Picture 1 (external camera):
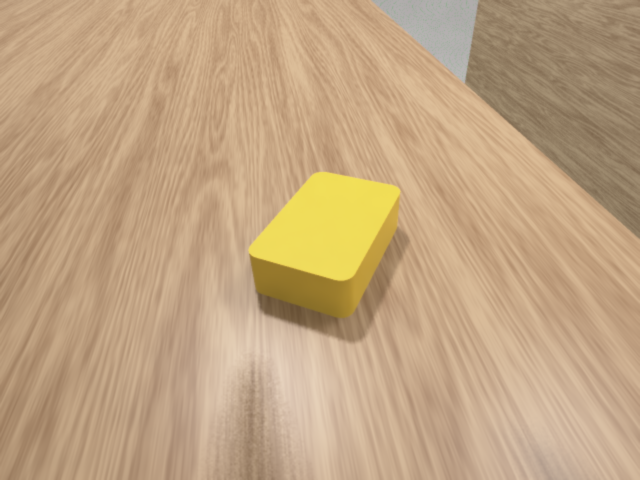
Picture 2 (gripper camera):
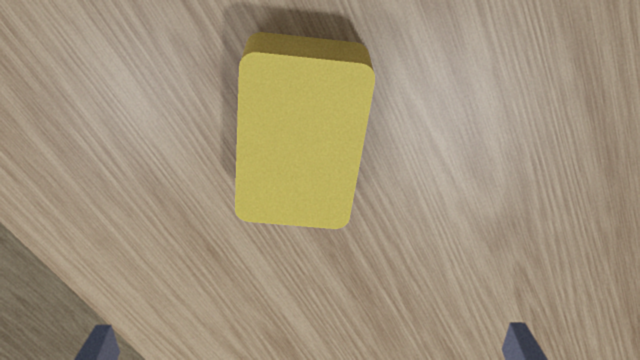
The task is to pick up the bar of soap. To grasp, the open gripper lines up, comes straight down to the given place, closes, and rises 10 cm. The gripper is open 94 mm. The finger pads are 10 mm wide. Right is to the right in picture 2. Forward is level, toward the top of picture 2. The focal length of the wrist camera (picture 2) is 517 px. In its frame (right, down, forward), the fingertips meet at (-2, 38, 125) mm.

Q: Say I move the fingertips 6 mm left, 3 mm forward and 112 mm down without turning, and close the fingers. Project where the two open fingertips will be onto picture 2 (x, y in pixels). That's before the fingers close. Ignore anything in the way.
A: (184, 114) and (409, 114)

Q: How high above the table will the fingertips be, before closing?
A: 21 mm

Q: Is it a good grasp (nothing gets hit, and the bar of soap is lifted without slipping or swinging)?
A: Yes

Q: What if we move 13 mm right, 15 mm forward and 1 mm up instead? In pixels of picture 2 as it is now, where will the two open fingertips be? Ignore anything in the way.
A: (157, 298) and (575, 296)
